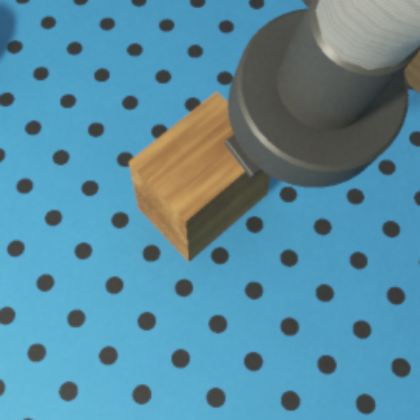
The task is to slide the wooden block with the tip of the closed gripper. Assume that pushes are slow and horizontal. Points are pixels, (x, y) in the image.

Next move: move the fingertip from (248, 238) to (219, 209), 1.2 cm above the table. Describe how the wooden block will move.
It slides along with almost no turn.
